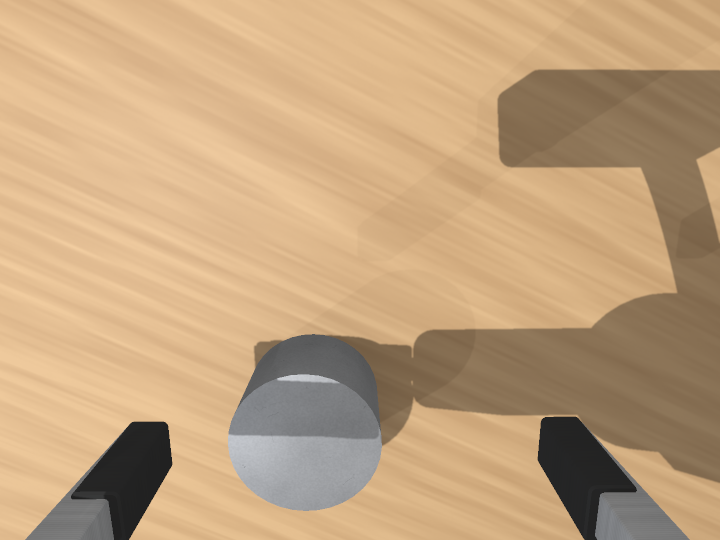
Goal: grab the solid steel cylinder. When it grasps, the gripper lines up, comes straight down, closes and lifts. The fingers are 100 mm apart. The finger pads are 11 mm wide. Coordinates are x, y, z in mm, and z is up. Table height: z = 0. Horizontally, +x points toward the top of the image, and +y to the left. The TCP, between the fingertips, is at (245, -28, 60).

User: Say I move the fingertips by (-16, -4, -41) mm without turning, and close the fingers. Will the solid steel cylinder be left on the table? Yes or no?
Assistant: No
